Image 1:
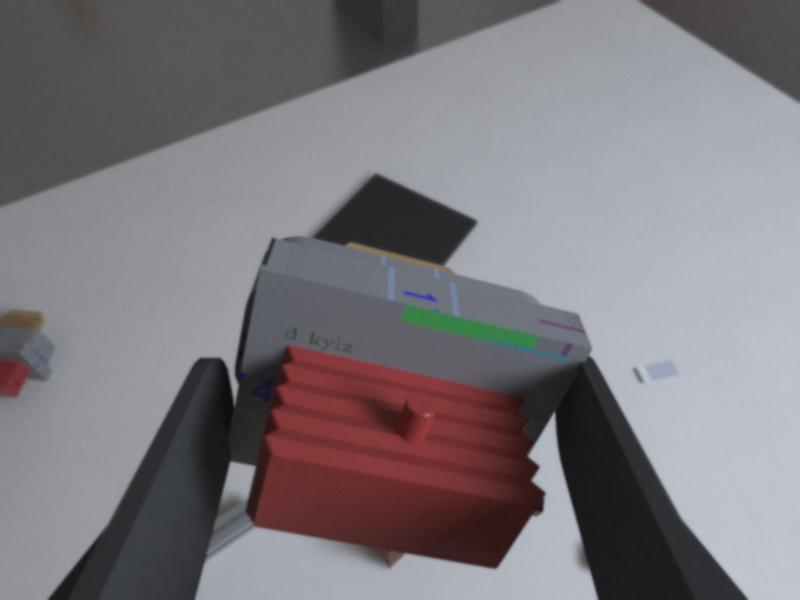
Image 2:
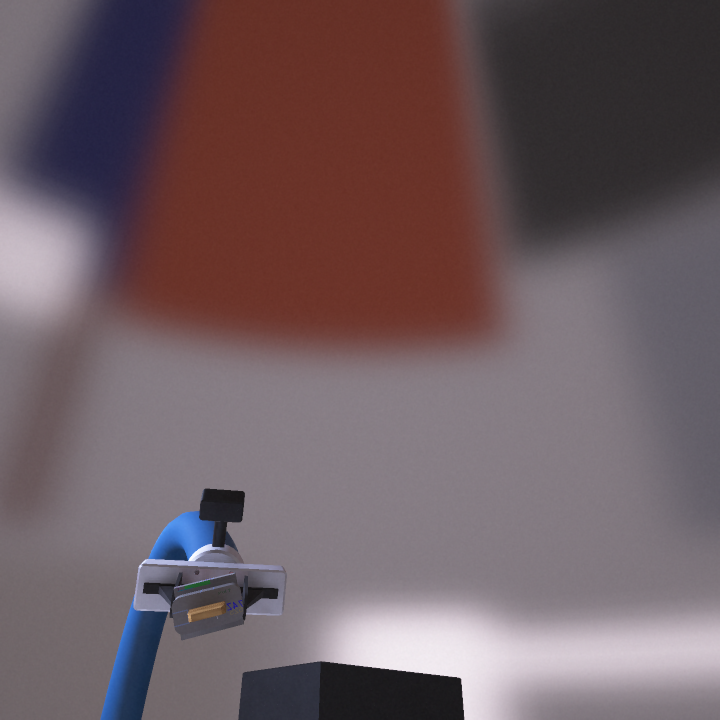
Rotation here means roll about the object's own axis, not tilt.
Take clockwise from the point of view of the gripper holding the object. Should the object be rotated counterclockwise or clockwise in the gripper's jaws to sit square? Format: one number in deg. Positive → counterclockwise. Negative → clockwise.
16

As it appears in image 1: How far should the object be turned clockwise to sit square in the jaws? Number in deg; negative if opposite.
-16

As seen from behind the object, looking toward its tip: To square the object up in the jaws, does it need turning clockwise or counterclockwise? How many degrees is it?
counterclockwise, 16°
